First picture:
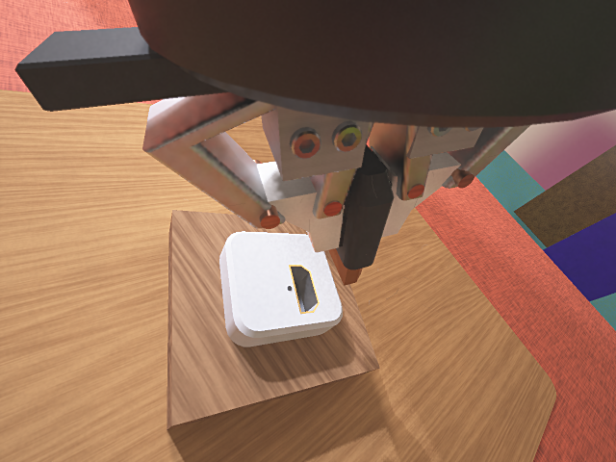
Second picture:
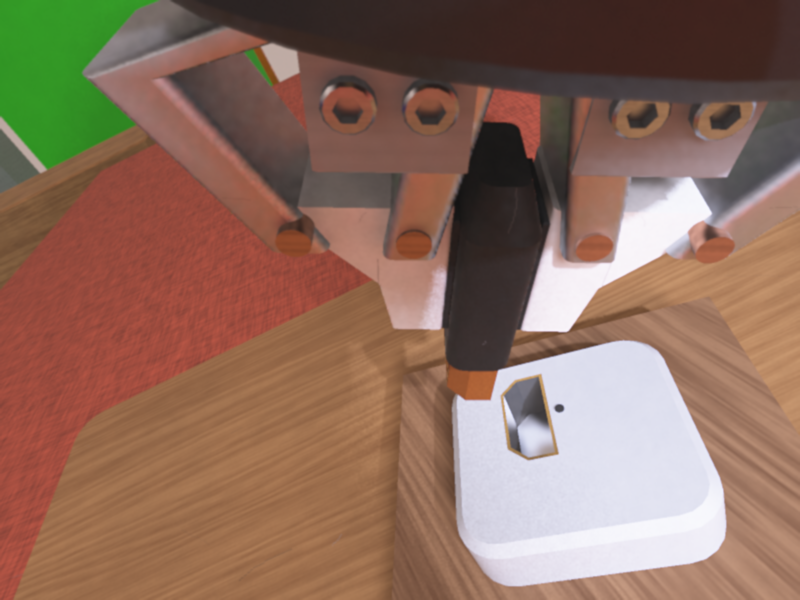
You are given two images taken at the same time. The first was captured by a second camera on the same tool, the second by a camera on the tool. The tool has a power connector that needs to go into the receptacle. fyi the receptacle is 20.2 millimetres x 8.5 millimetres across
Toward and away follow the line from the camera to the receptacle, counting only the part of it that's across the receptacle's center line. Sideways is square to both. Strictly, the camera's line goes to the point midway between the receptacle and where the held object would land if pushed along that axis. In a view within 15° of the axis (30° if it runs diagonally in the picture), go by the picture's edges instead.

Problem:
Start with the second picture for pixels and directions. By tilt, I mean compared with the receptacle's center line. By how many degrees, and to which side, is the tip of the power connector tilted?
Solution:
21° to the left
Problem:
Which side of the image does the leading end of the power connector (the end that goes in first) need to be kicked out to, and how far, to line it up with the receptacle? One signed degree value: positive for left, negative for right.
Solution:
-21°
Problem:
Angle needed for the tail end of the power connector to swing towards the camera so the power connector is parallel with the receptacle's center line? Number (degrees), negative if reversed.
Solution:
-15
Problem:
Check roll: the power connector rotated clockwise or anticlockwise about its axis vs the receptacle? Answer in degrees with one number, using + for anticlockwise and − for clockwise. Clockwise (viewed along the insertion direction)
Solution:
0
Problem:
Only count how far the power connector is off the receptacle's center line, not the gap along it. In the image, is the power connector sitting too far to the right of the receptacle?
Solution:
No
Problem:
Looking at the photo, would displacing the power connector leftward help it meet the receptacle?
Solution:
No
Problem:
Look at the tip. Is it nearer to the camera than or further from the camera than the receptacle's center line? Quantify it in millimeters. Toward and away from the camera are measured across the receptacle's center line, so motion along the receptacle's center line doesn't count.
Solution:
1.2 mm further
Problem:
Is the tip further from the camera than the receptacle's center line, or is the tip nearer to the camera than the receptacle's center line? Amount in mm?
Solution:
1.2 mm further
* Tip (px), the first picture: [343, 261]
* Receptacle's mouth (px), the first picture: [304, 287]
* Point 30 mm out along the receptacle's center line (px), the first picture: [342, 250]
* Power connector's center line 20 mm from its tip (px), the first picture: [350, 225]
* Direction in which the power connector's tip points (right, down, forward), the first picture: [-0.01, 0.67, 0.74]
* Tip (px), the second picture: [465, 357]
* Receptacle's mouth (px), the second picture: [526, 416]
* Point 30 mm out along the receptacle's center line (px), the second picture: [484, 316]
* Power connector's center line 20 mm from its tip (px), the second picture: [477, 286]
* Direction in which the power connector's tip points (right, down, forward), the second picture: [-0.01, 0.67, 0.74]
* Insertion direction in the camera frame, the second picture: [0.39, 0.73, 0.57]
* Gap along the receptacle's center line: 21.4 mm
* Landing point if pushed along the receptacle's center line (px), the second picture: [496, 423]
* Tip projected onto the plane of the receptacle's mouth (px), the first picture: [317, 286]
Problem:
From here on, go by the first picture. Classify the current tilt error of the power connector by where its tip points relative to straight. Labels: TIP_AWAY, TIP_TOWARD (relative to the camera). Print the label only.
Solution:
TIP_AWAY
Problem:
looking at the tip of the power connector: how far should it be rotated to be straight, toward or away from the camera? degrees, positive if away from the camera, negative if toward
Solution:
-15°
